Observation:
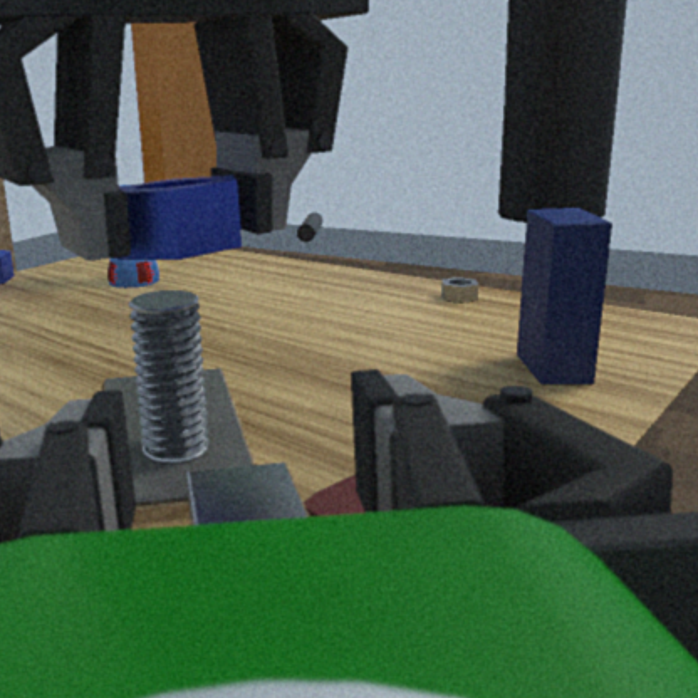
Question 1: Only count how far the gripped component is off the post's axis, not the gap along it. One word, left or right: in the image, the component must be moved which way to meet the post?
left
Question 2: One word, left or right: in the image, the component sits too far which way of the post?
right
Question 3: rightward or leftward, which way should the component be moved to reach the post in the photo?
leftward
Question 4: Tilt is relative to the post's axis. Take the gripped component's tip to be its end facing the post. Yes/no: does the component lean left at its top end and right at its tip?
yes
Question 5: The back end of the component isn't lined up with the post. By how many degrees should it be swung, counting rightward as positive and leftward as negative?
+2°
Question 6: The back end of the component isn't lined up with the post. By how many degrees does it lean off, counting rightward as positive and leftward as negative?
-2°
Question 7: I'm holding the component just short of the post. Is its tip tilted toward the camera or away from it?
Toward the camera.
